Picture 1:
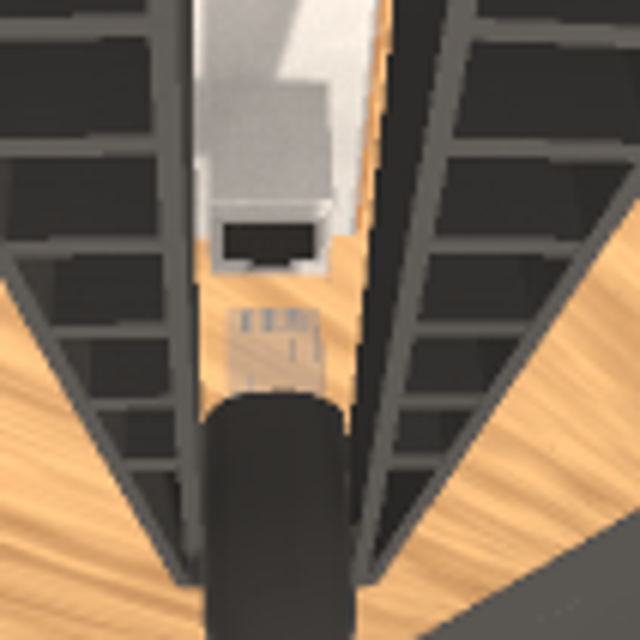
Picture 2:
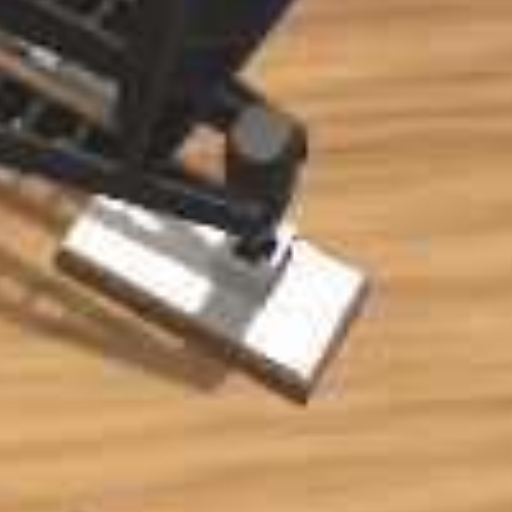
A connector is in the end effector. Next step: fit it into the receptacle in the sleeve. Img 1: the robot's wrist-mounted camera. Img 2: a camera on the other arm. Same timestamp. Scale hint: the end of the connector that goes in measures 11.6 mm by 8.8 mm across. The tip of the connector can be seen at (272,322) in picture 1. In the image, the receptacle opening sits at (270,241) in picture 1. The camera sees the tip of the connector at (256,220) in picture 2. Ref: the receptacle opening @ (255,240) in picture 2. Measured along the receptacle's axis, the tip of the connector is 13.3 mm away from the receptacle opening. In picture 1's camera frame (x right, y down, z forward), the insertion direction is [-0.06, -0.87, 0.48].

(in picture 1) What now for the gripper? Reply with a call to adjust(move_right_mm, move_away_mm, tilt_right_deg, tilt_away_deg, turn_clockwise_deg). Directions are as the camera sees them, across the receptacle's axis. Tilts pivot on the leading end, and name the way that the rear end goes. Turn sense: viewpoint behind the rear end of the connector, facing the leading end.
adjust(0.0, 0.0, 0, 0, 0)
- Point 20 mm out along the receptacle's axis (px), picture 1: (273,366)
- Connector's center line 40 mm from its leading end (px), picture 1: (280,613)
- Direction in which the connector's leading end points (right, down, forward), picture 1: [-0.06, -0.87, 0.48]
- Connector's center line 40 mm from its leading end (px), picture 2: (261,149)
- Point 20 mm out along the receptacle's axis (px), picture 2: (257,210)
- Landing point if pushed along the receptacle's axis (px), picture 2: (255,240)
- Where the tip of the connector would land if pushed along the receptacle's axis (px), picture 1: (270,241)
